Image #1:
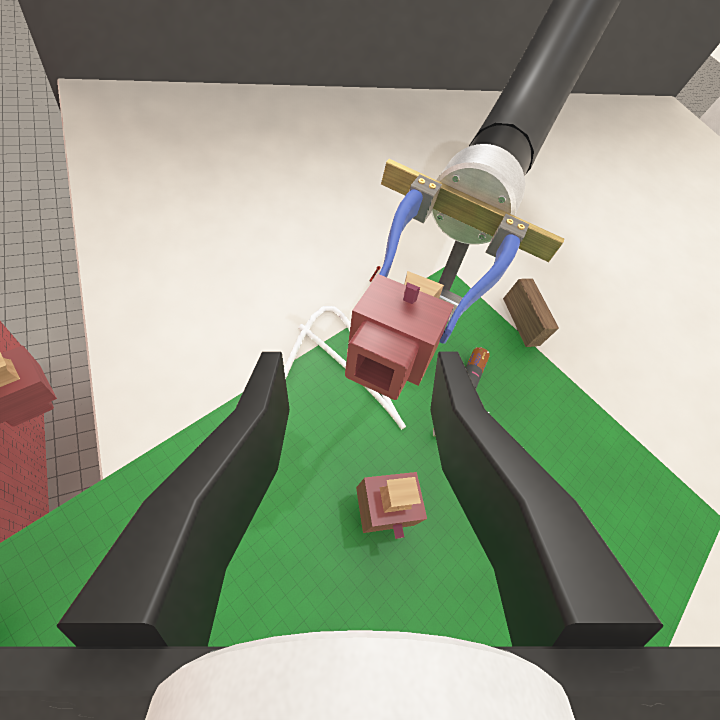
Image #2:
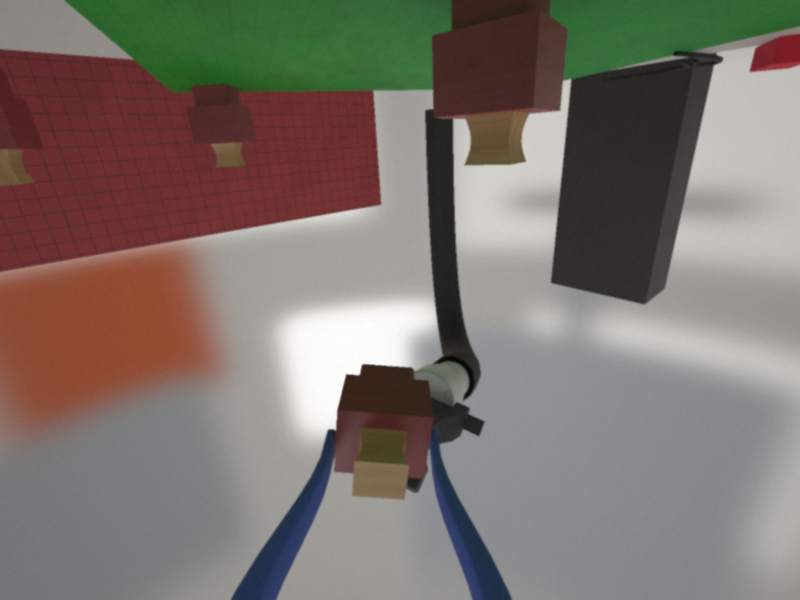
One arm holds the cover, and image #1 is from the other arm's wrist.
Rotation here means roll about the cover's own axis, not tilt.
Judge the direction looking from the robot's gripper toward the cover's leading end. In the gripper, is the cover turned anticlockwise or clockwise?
clockwise
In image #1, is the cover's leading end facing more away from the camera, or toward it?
toward
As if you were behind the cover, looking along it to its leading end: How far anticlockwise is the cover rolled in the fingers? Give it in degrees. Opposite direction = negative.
-5
